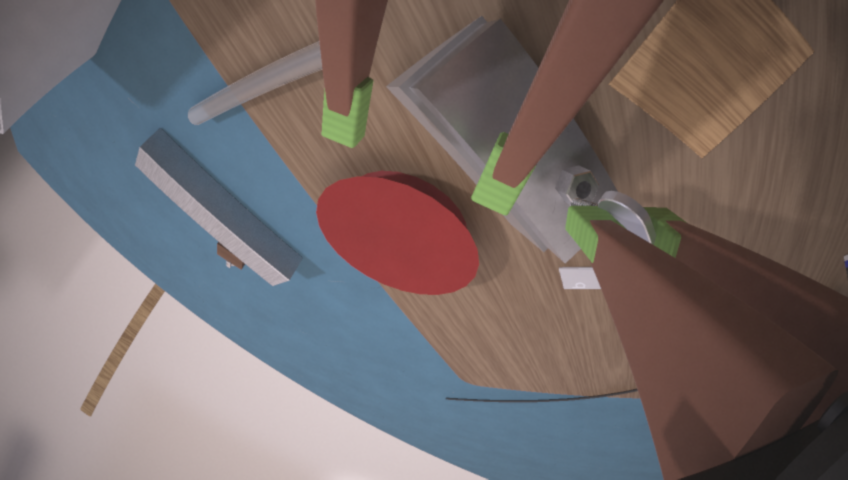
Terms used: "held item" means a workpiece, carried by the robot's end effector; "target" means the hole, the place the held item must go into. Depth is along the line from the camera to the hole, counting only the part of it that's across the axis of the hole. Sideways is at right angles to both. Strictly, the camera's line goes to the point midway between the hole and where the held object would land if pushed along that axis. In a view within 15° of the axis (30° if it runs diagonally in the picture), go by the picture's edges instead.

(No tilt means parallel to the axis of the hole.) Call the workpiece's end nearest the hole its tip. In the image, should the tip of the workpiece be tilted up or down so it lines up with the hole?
up

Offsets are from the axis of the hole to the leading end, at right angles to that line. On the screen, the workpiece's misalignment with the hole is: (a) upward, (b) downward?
(b) downward

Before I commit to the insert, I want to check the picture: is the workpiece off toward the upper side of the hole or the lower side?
It's off toward the lower side in the picture.

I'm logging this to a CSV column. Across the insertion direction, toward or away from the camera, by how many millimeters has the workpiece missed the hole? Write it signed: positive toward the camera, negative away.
4.1

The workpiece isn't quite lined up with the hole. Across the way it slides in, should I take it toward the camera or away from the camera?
away

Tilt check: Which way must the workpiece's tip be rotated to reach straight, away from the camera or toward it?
The tip must be rotated 13° away from the camera.

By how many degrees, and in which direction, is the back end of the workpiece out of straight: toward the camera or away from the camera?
13°, away from the camera

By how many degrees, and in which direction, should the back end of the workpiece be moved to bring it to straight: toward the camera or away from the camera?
13°, toward the camera
